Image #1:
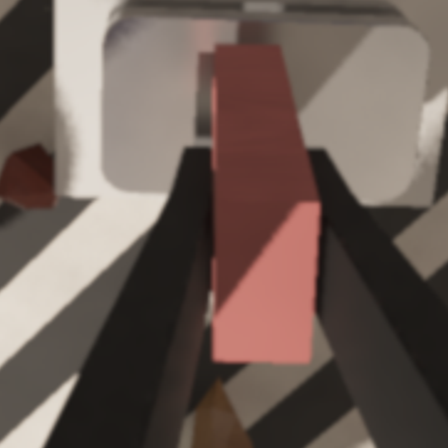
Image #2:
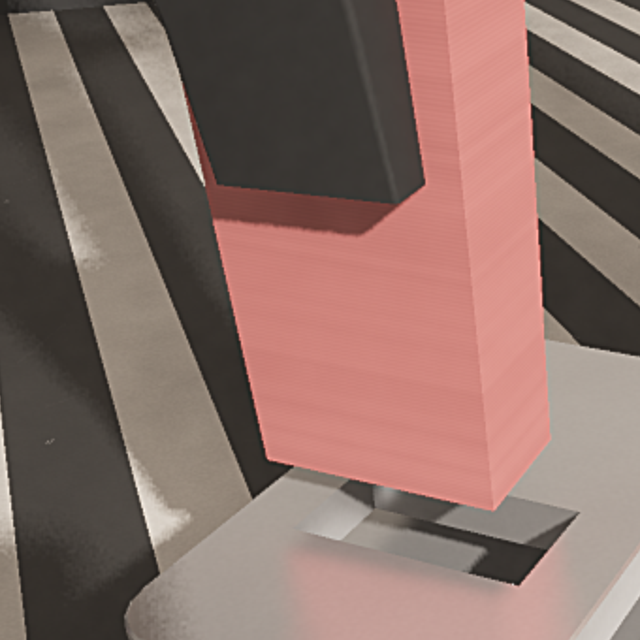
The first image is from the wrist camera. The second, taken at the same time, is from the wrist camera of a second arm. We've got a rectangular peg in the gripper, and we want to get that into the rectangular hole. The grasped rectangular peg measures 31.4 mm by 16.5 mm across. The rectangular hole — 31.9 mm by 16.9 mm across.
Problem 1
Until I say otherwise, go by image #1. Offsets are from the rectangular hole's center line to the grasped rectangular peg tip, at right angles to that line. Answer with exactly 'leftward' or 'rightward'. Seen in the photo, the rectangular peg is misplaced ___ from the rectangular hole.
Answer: rightward
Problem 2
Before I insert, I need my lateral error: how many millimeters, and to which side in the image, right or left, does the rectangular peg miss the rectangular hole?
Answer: 5.0 mm, right
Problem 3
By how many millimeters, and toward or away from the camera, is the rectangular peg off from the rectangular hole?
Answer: 4.4 mm toward the camera.
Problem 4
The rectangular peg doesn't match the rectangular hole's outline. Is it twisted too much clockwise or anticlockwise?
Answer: anticlockwise
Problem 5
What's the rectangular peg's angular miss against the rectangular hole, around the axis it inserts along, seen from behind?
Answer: 2 degrees counterclockwise
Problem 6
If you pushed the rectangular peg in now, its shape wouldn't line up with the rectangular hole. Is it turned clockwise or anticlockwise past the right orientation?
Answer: It's turned anticlockwise past it.
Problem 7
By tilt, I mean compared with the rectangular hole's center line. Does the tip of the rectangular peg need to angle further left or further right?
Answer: Further left
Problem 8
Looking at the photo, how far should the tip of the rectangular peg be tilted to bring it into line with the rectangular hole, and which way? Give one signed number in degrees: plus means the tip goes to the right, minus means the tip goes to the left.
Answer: -3°
